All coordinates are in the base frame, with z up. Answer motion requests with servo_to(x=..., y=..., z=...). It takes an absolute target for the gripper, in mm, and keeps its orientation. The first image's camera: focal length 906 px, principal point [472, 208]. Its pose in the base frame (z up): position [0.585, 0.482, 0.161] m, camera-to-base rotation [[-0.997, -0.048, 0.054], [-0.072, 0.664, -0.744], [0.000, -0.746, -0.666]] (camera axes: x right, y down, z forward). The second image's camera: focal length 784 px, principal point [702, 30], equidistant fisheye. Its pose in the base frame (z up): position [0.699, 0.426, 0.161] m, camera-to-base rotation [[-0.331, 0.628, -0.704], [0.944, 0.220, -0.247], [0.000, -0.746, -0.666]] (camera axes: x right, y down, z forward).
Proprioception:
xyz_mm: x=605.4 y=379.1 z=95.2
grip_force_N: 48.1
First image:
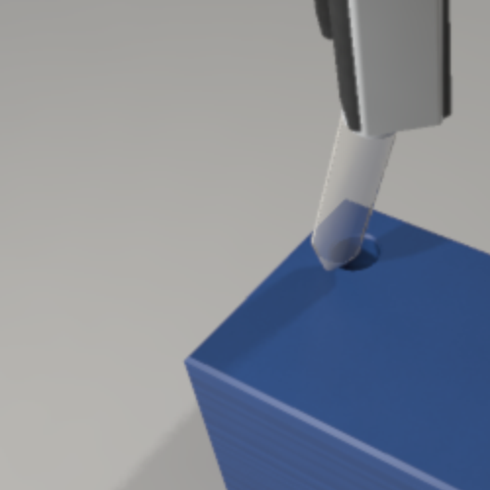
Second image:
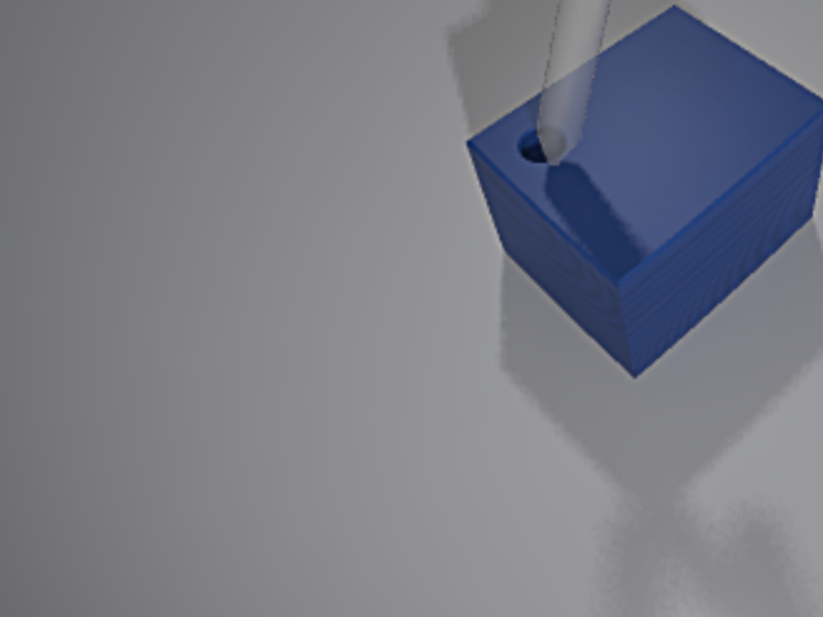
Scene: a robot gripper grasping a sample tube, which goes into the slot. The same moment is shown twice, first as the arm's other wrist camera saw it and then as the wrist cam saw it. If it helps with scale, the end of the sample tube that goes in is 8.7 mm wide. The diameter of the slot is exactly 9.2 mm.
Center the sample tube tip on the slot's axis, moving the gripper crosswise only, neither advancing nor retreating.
servo_to(x=601.5, y=374.6, z=95.2)
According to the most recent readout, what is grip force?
48.1 N
